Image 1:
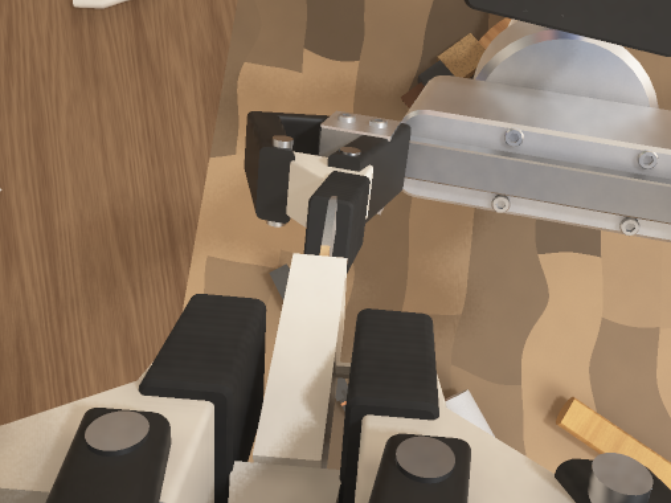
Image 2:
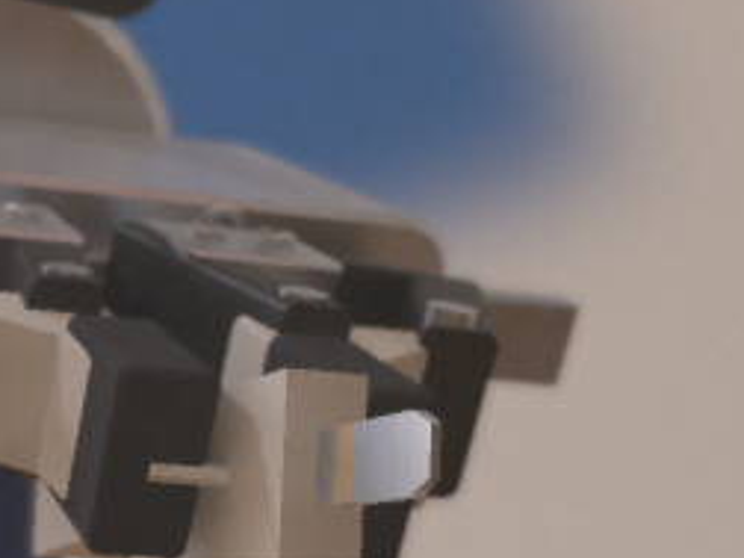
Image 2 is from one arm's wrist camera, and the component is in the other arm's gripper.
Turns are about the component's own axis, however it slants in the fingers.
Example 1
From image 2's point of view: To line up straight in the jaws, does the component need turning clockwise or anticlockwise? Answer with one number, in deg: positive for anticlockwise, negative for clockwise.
0
